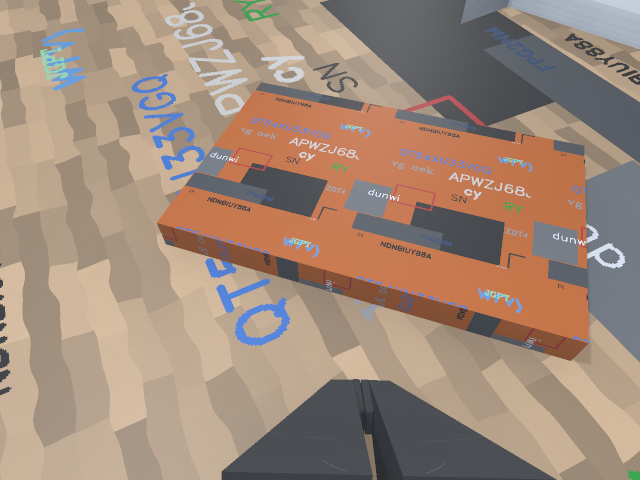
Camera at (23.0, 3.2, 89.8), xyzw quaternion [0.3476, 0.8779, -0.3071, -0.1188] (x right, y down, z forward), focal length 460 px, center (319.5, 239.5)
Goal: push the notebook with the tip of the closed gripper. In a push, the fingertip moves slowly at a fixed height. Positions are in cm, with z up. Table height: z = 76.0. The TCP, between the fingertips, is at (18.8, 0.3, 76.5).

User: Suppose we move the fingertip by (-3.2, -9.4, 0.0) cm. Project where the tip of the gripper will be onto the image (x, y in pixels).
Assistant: (250, 176)

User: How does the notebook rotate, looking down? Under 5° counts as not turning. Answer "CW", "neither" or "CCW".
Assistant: CW

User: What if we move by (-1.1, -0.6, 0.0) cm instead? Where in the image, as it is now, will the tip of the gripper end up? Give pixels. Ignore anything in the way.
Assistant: (370, 350)

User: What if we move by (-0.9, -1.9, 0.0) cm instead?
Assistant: (335, 328)
